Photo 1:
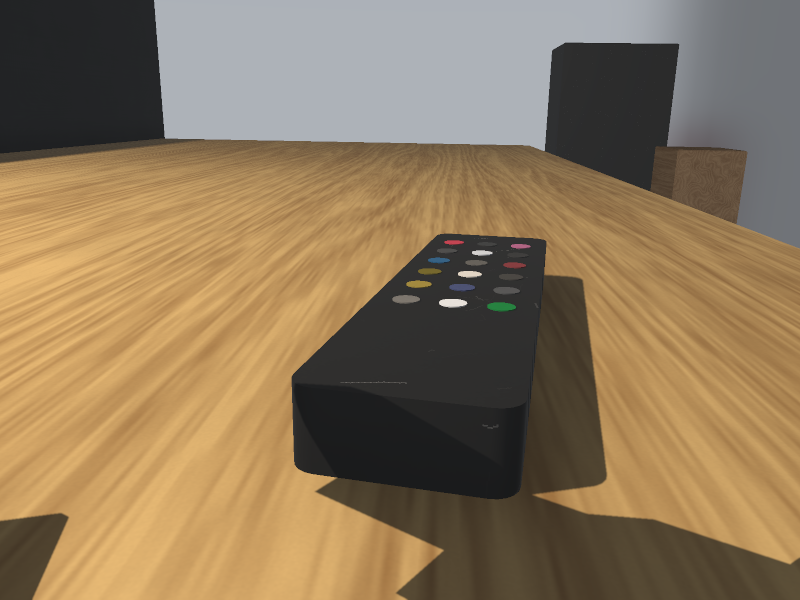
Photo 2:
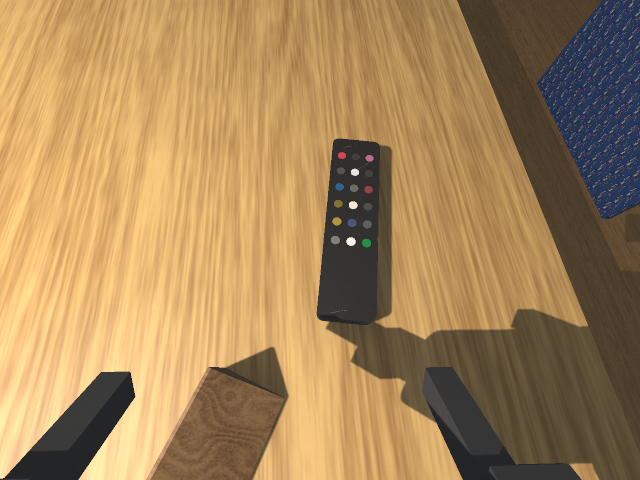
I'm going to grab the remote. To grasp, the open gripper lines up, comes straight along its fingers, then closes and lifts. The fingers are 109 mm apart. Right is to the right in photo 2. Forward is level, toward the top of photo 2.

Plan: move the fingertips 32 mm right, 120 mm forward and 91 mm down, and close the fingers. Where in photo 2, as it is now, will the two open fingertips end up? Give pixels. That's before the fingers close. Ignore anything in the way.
[269, 213] and [404, 214]

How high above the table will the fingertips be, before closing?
14 mm

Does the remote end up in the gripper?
Yes.
